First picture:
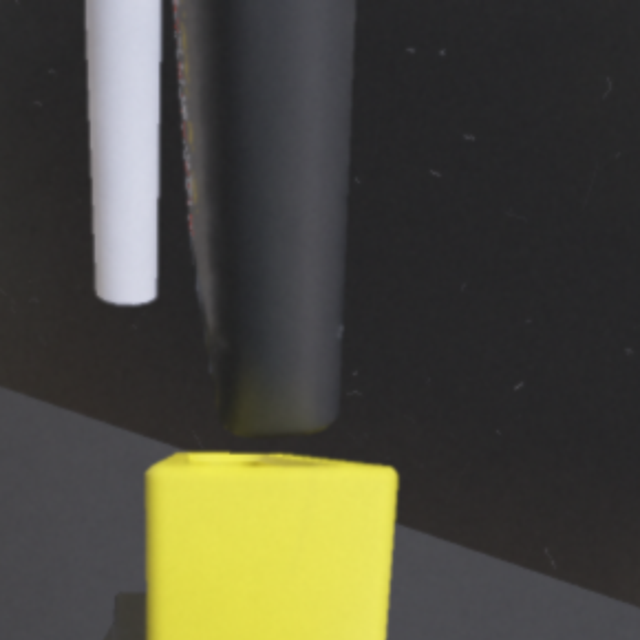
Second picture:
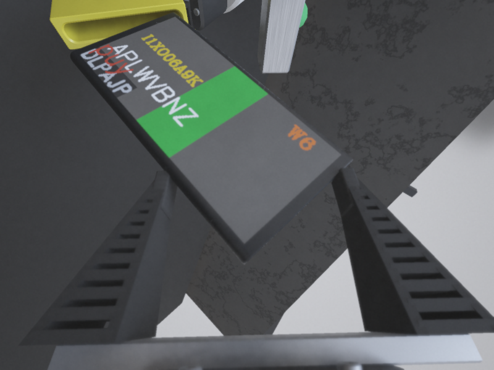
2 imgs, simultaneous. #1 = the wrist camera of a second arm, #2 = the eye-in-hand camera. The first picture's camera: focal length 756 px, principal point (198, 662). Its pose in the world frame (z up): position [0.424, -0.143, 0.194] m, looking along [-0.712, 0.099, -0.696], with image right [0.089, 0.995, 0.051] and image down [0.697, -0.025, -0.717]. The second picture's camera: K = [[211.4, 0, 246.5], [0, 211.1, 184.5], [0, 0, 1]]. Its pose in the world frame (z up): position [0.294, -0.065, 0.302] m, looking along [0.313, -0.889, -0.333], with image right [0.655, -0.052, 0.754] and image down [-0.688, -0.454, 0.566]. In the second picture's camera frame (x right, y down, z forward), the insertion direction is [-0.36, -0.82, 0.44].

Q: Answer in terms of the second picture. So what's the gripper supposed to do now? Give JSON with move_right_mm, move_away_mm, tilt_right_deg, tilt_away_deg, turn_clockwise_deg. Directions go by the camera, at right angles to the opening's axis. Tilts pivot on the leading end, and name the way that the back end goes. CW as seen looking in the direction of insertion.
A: {"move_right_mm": 0.0, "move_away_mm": 0.2, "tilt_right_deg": -22, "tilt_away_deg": -1, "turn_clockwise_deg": 1}
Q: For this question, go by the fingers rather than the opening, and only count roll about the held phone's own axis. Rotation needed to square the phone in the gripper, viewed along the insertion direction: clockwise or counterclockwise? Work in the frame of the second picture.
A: Counterclockwise
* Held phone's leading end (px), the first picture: (243, 320)
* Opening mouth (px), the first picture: (239, 458)
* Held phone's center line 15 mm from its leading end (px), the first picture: (237, 143)
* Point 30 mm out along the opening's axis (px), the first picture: (245, 136)
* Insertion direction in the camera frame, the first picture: [0.00, 0.96, 0.28]
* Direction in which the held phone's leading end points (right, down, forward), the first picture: [0.08, 0.79, 0.61]
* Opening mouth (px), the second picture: (127, 26)
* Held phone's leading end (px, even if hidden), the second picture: (129, 37)
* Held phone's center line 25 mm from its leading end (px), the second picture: (154, 61)
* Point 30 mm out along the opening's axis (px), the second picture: (133, 54)
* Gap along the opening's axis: 1.4 cm
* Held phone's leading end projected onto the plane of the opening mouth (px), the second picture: (127, 25)
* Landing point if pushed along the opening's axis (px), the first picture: (241, 458)
